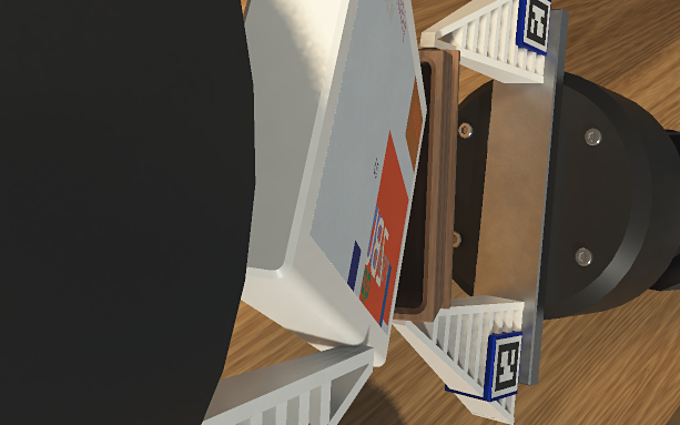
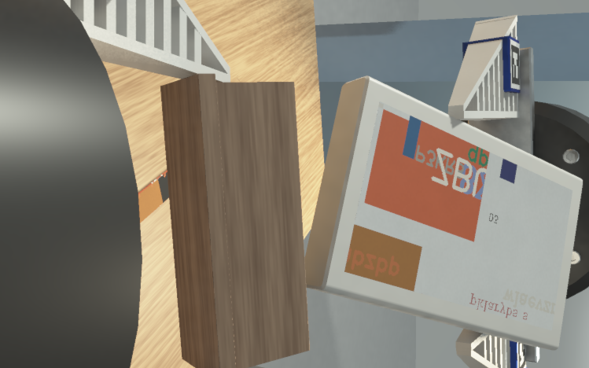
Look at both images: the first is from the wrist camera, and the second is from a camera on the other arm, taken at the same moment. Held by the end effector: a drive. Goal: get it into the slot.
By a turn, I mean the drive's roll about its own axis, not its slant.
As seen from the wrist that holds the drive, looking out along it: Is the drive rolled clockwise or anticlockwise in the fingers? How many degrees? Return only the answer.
Clockwise, 5.1°

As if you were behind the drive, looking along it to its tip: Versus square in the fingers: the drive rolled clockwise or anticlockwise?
Clockwise

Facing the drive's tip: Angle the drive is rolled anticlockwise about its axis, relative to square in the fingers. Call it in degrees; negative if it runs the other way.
5.1

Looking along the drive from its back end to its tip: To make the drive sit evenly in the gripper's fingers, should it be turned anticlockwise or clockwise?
Anticlockwise
